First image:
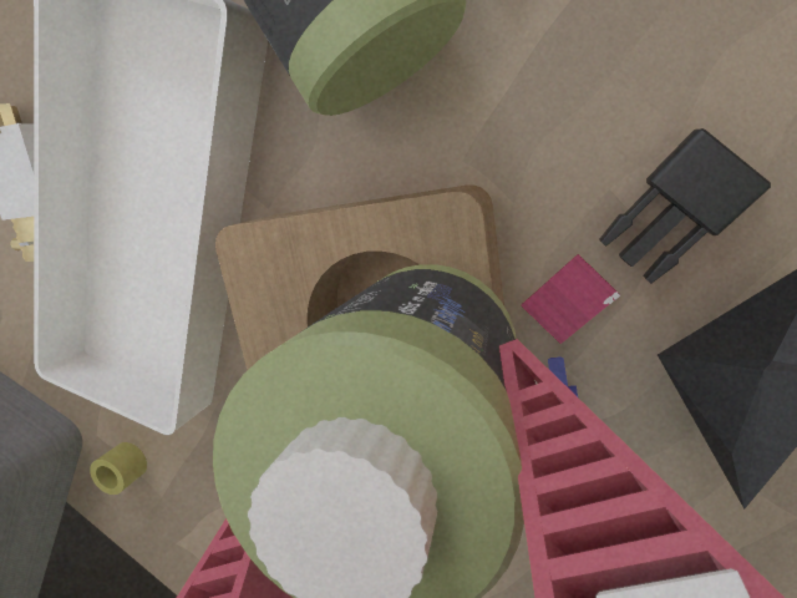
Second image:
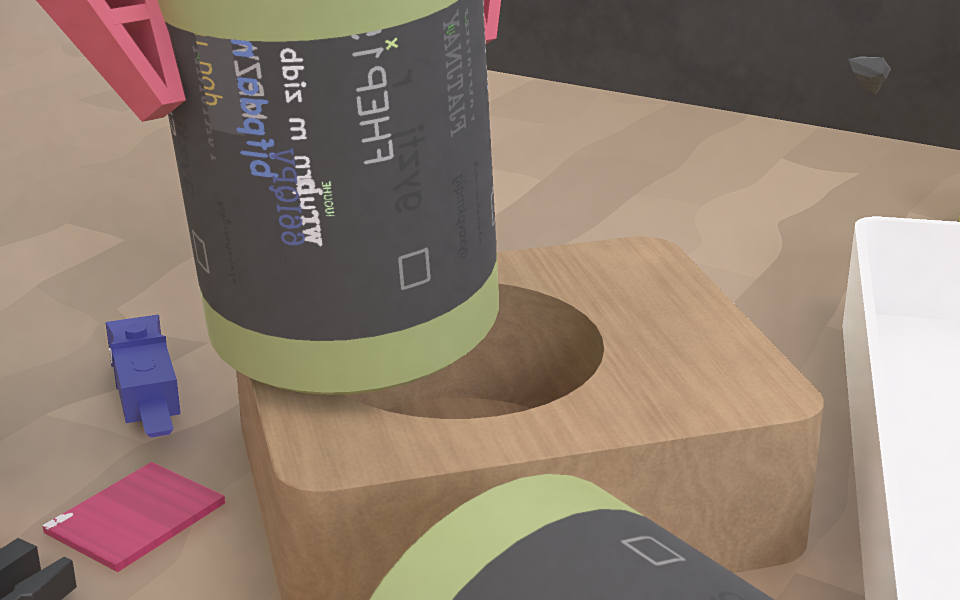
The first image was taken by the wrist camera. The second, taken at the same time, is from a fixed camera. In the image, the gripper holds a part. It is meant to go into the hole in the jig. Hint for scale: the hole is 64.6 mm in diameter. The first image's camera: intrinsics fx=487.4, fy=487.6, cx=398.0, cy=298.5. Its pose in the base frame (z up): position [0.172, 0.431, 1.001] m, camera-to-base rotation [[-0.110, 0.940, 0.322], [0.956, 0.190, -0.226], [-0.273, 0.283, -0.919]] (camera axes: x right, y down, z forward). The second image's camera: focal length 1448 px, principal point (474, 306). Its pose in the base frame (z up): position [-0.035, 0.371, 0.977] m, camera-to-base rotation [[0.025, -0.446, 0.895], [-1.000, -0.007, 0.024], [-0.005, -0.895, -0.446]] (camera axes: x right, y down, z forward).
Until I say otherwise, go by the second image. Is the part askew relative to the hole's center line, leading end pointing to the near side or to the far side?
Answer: far side
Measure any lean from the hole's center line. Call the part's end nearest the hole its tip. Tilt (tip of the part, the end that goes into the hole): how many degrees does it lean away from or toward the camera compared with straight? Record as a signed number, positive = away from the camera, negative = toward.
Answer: 5.1°
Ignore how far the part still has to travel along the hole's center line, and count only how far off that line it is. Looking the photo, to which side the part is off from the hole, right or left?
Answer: Left
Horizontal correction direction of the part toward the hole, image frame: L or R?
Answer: R
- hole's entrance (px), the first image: (380, 329)
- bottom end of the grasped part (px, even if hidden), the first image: (430, 347)
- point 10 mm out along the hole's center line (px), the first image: (372, 338)
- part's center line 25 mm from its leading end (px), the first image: (419, 369)
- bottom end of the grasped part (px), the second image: (354, 315)
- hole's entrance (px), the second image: (457, 343)
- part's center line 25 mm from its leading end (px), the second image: (343, 215)
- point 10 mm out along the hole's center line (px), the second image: (457, 303)
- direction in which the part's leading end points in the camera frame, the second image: [0.06, 0.85, 0.53]
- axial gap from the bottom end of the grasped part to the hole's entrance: 7.0 mm
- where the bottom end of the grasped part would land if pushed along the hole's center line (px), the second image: (356, 344)
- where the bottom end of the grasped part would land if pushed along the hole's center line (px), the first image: (434, 340)
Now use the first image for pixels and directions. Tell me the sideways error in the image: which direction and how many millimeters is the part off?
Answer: Right, 22.4 mm
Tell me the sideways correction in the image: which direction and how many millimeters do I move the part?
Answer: Left, 22.4 mm
